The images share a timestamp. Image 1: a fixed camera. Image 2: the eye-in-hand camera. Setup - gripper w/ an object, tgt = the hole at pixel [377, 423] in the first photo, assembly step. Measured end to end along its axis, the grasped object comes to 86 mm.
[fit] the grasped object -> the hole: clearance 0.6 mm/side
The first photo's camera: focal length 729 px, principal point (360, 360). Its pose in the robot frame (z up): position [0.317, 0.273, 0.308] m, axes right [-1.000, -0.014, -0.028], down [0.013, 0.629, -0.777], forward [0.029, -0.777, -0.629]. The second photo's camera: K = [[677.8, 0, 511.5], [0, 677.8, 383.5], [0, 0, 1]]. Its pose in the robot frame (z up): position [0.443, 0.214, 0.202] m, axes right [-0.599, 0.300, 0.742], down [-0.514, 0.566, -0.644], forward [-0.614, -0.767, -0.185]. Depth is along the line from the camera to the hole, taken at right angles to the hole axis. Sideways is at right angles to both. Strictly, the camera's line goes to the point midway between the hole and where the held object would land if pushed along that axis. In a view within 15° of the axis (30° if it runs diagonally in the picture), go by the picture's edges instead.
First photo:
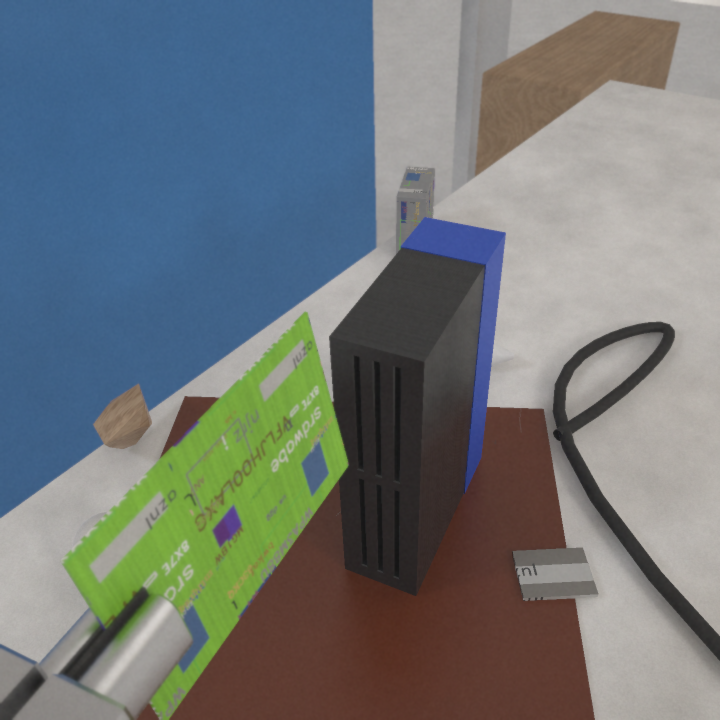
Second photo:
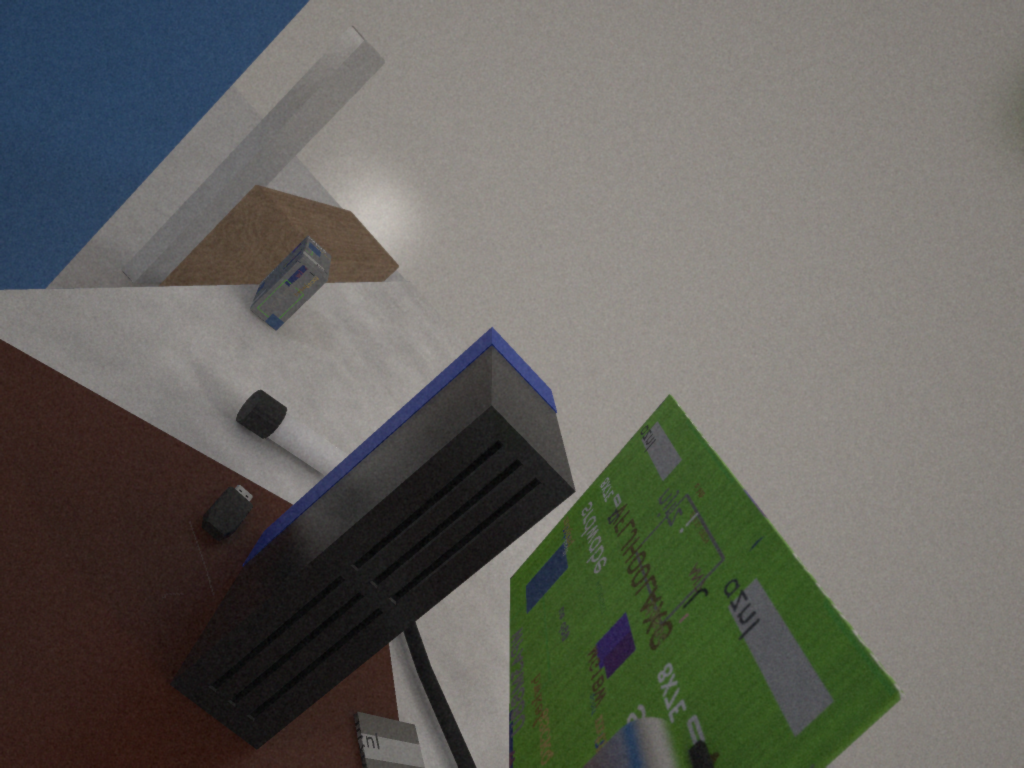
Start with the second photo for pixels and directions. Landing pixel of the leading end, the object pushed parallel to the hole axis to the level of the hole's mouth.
(569, 429)
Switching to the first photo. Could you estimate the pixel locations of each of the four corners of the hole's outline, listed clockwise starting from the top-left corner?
(373, 362), (379, 364), (380, 476), (375, 474)
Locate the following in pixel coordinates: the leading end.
(328, 393)
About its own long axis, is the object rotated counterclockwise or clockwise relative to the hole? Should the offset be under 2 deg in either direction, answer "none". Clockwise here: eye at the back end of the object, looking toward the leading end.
Counterclockwise
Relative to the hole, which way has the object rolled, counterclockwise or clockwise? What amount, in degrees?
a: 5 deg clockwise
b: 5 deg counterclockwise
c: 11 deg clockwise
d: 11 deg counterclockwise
d
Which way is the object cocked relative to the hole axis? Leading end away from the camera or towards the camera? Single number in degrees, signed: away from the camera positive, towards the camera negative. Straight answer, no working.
-1
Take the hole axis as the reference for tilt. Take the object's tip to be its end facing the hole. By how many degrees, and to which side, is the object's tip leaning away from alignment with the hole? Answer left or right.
2 degrees, right
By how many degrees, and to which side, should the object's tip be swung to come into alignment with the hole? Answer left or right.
2 degrees, left
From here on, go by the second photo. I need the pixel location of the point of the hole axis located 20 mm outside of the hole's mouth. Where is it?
(439, 565)
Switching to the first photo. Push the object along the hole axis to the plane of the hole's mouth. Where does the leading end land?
(380, 323)
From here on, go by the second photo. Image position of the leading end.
(587, 490)
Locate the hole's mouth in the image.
(444, 525)
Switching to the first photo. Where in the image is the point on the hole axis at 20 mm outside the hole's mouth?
(352, 461)
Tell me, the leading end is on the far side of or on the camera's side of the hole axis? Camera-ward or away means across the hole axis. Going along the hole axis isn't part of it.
Camera's side
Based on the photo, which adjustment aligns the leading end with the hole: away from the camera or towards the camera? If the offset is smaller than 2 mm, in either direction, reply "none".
Away
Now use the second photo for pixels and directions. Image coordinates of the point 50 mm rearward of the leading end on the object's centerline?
(625, 639)
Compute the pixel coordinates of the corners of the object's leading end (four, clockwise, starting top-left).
(664, 398), (668, 401), (516, 575), (513, 573)
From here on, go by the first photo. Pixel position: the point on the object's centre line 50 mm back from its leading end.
(223, 521)
